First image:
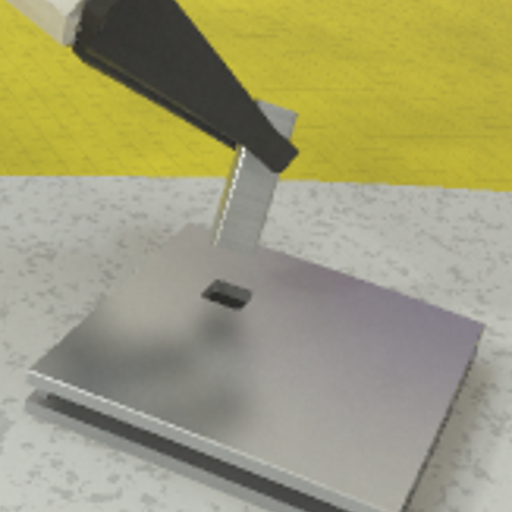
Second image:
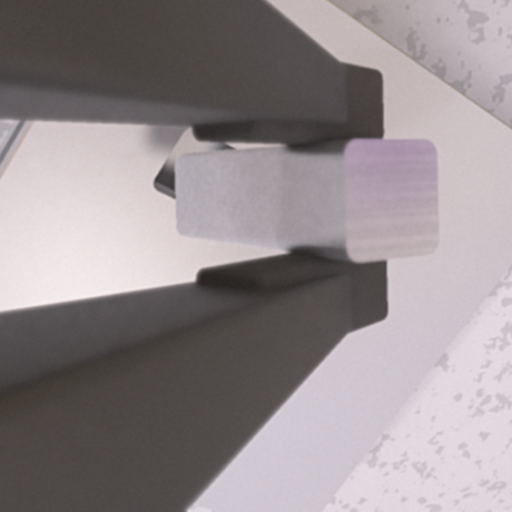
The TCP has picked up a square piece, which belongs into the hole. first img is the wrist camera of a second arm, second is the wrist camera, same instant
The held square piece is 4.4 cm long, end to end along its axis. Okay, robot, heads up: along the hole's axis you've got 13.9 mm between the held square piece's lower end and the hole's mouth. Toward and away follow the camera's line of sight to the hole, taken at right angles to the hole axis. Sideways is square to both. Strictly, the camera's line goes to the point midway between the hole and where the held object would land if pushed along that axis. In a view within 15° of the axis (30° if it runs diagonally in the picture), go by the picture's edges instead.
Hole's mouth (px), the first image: (228, 294)
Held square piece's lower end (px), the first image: (230, 250)
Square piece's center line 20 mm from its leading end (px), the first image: (250, 185)
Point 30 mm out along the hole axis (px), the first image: (242, 204)
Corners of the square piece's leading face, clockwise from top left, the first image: (206, 241), (247, 254), (255, 258), (212, 244)
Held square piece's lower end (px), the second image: (213, 194)
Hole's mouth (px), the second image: (201, 172)
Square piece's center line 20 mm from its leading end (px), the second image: (279, 195)
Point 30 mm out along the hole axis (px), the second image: (244, 257)
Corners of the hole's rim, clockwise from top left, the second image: (189, 123), (252, 157), (212, 217), (148, 187)
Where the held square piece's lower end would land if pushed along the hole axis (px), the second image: (196, 160)
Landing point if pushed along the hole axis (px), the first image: (223, 290)
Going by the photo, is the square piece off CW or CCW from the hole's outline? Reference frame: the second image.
It's off 26° CCW.
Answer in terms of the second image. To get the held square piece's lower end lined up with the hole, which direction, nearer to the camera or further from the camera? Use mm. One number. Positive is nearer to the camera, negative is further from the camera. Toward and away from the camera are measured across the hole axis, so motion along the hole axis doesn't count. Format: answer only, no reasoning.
-2.5
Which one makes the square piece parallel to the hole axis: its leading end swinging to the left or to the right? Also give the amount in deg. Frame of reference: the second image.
23 degrees right
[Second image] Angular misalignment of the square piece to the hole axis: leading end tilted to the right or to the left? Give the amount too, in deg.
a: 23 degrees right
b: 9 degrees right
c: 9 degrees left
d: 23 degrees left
d
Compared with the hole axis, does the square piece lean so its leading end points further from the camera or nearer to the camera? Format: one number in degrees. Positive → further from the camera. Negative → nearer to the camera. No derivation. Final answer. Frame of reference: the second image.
+16
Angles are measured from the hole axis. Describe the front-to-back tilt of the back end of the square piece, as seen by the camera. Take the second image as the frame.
Leaning toward the camera
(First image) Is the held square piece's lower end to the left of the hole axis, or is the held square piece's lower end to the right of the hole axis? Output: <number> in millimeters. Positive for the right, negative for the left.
-1.5
